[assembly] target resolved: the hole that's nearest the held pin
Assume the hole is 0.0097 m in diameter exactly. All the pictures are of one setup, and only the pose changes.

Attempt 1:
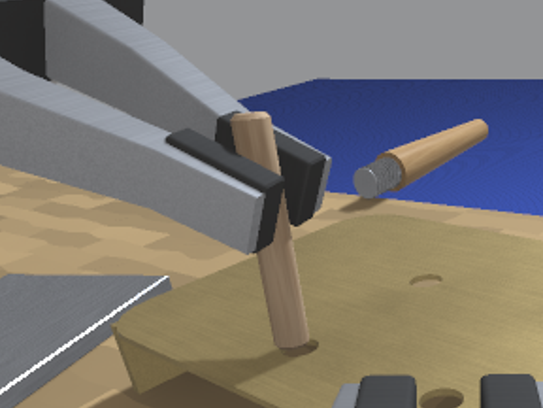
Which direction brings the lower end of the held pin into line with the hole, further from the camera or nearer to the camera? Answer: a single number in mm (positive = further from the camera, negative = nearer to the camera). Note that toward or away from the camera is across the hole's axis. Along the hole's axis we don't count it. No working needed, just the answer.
0.9

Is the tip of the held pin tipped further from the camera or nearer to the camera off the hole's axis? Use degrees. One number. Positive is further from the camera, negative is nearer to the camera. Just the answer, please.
-6

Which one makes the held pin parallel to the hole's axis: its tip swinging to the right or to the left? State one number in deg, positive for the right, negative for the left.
2

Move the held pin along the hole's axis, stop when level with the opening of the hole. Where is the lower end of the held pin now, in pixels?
(294, 350)

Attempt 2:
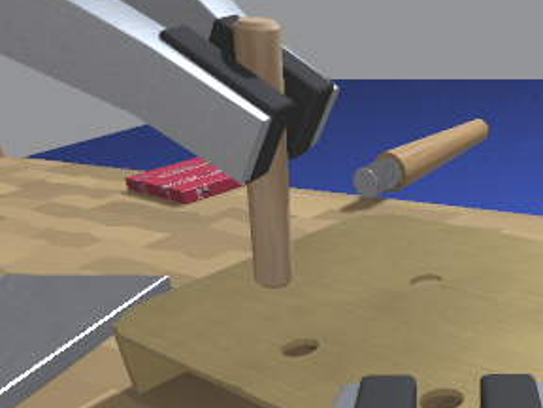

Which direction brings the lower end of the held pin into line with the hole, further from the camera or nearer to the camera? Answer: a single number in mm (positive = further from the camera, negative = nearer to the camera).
5.8

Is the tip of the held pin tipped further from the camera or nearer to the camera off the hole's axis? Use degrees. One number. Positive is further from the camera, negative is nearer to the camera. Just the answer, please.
7

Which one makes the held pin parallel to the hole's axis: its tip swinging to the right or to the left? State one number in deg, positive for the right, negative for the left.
8

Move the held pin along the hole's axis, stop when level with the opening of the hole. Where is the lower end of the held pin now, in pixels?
(292, 359)

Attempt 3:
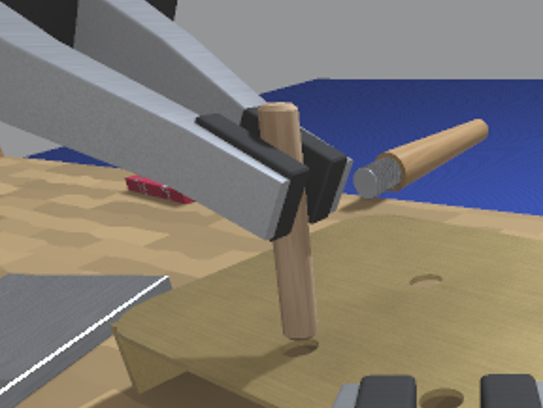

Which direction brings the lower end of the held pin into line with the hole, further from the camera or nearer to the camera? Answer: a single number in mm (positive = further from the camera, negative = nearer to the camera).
-1.1

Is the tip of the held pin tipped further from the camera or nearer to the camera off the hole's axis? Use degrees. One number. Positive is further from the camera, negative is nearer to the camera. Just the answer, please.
-3

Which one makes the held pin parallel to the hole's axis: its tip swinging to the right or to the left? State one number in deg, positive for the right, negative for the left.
6

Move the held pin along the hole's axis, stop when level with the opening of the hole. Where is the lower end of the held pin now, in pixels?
(303, 344)

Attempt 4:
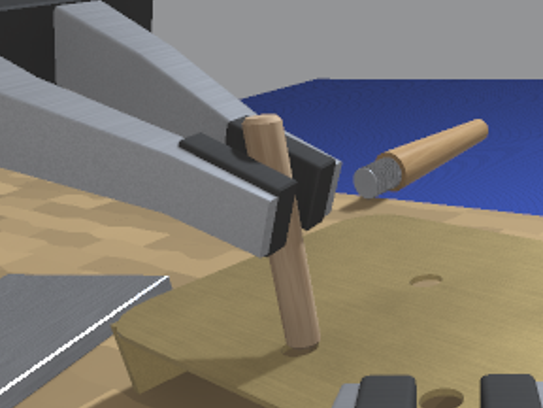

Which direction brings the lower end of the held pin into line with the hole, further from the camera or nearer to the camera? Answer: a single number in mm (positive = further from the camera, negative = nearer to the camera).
-0.5

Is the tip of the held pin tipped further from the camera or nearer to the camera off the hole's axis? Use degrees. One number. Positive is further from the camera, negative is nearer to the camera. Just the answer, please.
-3

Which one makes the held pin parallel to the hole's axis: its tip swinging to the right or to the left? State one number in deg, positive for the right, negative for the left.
2

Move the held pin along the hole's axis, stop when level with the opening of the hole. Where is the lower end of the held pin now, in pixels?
(304, 345)

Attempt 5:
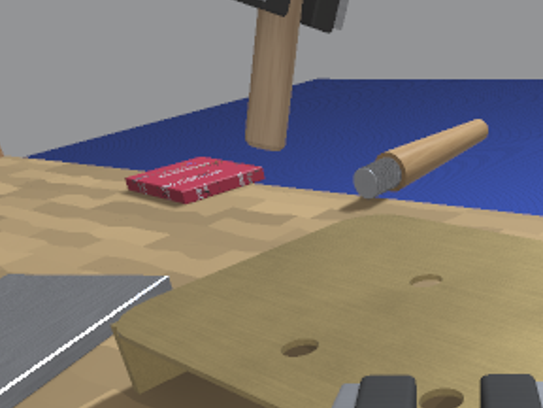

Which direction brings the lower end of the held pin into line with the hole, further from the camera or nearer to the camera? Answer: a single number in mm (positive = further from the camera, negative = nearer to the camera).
-2.9

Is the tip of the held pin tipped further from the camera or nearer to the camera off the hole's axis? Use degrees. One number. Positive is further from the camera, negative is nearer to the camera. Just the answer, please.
-5

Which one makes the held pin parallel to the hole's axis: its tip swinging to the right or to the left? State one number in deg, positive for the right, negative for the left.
19

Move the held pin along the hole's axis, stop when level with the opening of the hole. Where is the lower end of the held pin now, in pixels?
(307, 340)

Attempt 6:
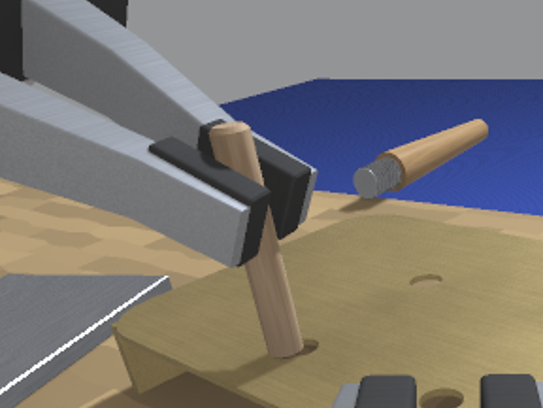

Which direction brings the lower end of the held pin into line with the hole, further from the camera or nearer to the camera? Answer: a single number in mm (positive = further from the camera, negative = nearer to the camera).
2.0

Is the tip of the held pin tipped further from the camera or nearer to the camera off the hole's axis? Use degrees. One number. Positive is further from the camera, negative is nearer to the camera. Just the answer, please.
-1

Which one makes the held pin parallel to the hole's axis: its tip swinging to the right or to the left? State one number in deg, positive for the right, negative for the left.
-1

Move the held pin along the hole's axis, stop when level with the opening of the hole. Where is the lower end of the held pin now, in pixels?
(287, 353)

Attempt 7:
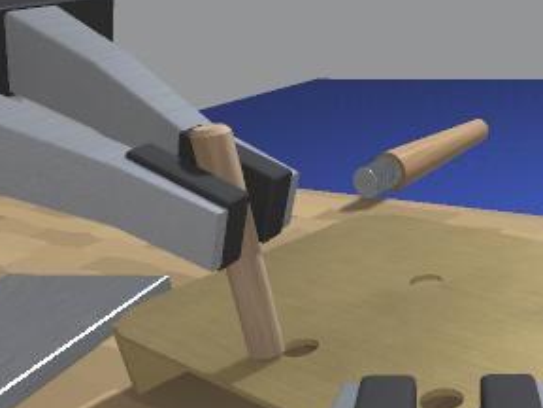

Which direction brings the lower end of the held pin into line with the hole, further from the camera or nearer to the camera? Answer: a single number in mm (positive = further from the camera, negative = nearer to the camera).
1.2

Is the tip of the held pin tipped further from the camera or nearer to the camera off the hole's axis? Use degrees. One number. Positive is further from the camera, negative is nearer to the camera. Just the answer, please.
0

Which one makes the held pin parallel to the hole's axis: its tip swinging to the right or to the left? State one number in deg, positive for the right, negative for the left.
0

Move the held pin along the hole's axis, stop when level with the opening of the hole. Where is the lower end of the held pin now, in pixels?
(268, 356)

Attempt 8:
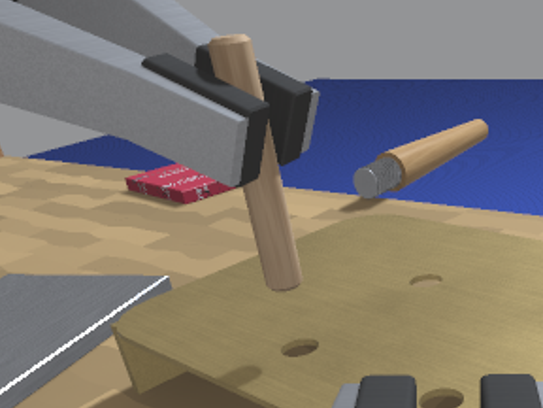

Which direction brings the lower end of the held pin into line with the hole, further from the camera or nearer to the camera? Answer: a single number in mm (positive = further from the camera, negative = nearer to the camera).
0.0

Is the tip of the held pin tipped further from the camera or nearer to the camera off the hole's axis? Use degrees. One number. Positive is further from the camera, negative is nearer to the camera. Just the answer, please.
0

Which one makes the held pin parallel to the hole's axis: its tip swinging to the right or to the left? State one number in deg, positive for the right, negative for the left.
0

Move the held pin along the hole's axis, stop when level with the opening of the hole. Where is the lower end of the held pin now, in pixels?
(299, 347)
